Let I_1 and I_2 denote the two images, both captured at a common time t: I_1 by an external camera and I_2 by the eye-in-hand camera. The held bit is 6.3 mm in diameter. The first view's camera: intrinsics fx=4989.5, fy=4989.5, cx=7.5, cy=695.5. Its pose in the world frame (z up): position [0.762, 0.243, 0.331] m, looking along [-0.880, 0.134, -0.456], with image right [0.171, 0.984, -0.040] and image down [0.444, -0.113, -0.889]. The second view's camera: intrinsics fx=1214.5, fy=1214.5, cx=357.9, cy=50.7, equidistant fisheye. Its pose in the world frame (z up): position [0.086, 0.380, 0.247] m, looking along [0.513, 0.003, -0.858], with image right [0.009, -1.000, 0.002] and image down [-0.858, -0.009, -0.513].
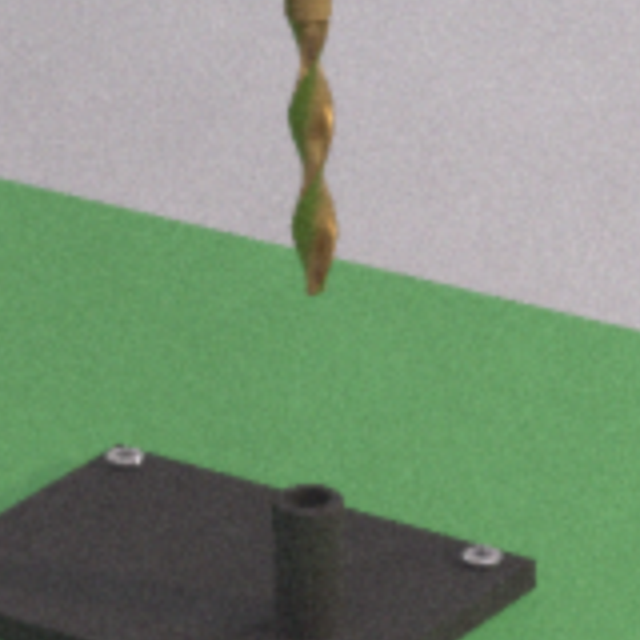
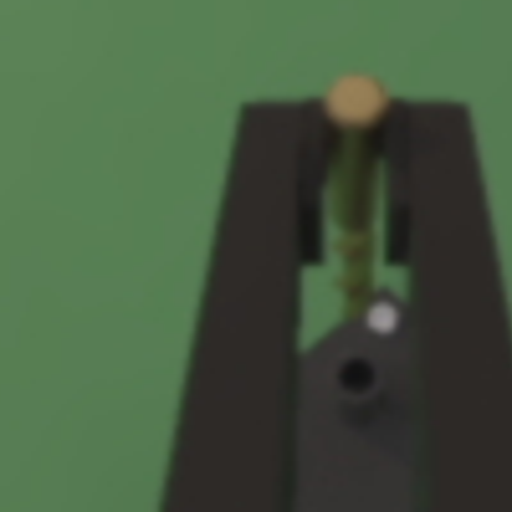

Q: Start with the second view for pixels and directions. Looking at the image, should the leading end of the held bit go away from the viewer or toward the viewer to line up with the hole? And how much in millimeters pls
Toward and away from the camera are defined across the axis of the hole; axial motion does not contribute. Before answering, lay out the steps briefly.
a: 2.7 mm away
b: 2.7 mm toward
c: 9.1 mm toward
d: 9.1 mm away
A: The second view: leading end at (352, 302), hole at (357, 375)
The first view: leading end at (315, 287), hole at (308, 497)
Let g be the gap along the axis, d the offset away from the second view's camera, and s the offset to the right in the second view
s ≈ -0.8 mm
In the second view it looks 11.3 mm out along the axis: 0.27 g + 0.96 d + 0.01 s = 11.3
In the first view it looks 28.5 mm out along the axis: 0.91 g - 0.41 d - 0.1 s = 28.5
Solving: g = 32.4 mm, d = 2.7 mm
Final answer: b
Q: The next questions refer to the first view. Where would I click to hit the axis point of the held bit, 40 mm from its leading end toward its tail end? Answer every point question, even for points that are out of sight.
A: (308, 5)
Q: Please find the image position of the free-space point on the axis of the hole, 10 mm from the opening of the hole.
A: (307, 432)
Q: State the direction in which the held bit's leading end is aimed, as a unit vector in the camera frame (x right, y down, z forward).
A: [0.05, 0.90, 0.43]
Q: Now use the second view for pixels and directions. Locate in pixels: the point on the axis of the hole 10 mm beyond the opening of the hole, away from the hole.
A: (357, 360)
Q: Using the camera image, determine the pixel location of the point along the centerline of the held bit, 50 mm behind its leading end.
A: (354, 173)
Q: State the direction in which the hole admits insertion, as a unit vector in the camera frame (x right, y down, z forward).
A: [0.00, 0.51, 0.86]
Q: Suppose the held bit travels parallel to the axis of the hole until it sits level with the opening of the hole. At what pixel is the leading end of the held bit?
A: (353, 361)
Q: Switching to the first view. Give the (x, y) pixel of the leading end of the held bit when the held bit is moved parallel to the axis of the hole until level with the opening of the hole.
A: (318, 504)
